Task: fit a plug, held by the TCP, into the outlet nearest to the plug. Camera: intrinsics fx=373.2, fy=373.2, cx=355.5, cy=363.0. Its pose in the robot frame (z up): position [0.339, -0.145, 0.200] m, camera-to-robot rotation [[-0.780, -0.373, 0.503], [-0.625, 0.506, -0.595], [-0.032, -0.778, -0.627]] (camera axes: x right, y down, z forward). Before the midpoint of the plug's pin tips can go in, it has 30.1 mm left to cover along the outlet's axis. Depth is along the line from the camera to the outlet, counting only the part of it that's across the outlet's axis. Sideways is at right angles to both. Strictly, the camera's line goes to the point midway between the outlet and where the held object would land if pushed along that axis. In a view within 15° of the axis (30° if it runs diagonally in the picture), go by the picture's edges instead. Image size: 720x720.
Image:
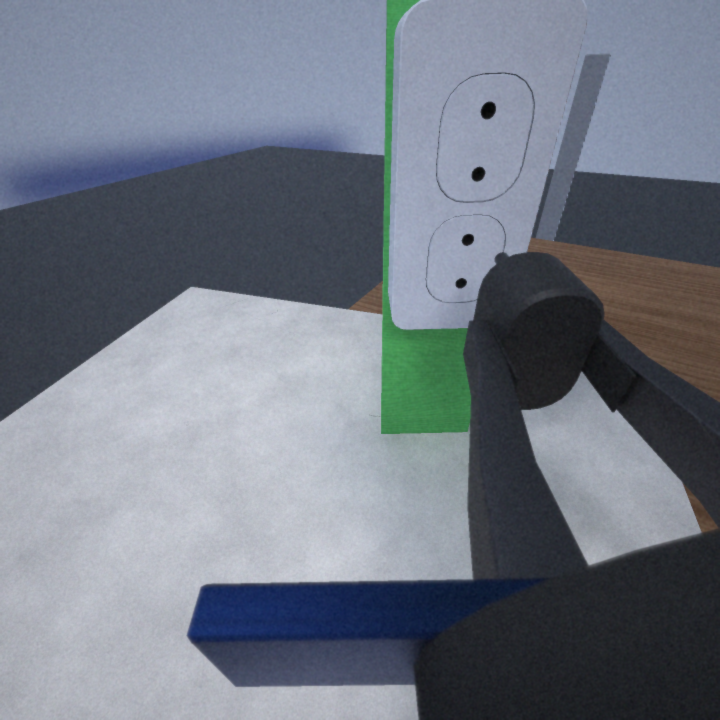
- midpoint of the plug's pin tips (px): x=494, y=284
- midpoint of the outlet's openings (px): x=464, y=262
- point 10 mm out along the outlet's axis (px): x=470, y=273
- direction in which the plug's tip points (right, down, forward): [0.00, -0.63, 0.78]
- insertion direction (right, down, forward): [0.00, -0.63, 0.78]
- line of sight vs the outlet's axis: 28 degrees
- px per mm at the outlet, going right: 2.6
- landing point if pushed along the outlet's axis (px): x=473, y=250

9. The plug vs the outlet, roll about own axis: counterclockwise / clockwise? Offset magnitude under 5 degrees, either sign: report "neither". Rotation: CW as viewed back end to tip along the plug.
neither

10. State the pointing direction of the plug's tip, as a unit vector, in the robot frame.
[0.63, -0.78, 0.00]

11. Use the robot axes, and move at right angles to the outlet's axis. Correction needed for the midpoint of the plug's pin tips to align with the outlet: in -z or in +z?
-z

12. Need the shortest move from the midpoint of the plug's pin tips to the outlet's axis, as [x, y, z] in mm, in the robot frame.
[2.2, 1.8, -5.2]

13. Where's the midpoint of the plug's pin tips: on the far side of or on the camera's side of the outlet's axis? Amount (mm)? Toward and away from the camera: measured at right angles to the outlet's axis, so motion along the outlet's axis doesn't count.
2.6 mm to the camera's side

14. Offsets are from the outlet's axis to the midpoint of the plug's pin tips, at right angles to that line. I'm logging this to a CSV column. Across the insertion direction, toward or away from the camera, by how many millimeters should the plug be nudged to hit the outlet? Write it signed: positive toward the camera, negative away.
-2.6

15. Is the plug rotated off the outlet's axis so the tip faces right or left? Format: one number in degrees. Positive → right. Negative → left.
0
